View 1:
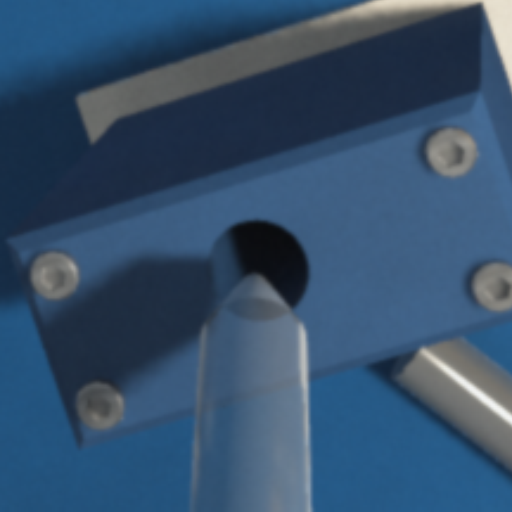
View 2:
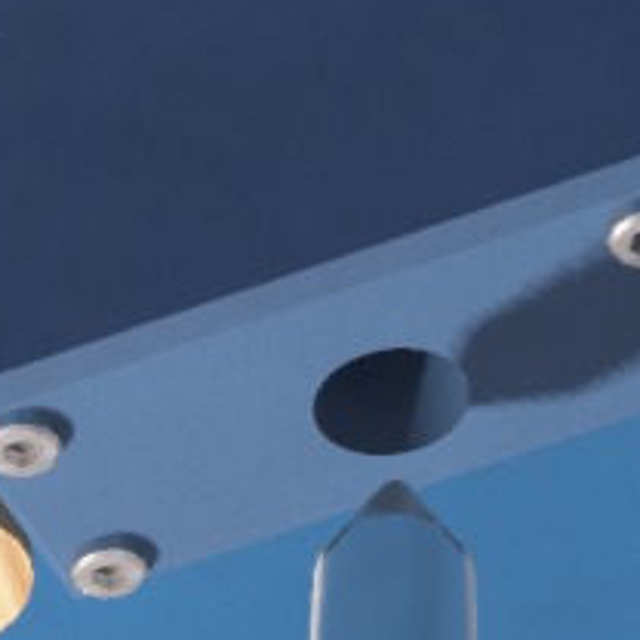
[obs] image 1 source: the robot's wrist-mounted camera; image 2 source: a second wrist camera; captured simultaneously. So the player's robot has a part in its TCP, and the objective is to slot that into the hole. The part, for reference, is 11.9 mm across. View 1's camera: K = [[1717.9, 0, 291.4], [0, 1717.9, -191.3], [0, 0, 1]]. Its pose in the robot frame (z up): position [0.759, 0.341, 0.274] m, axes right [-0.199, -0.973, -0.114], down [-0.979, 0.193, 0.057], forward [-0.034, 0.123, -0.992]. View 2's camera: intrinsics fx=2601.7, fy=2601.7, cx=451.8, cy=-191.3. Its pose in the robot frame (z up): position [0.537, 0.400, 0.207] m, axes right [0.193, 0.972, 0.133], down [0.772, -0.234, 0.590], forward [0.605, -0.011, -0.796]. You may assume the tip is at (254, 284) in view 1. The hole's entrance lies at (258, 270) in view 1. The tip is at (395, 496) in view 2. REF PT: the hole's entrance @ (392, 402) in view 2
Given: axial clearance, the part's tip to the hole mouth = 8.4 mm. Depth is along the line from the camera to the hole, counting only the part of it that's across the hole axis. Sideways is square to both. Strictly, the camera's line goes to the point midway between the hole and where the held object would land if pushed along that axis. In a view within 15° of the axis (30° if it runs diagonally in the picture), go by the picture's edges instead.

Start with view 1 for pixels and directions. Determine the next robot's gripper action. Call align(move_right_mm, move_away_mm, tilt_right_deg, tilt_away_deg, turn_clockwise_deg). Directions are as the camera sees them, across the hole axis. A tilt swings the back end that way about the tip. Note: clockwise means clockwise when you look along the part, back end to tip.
align(-0.2, 1.3, -13, -13, 0)
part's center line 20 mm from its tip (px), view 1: (252, 397)
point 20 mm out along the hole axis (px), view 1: (233, 328)
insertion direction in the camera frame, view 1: [0.11, -0.06, 0.99]
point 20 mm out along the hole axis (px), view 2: (423, 612)
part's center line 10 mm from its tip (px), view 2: (394, 576)
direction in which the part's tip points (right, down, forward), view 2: [-0.01, -0.34, 0.94]
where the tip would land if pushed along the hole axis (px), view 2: (383, 412)
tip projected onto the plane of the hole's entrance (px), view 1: (263, 262)
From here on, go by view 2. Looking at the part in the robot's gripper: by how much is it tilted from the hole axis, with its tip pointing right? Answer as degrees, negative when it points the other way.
5
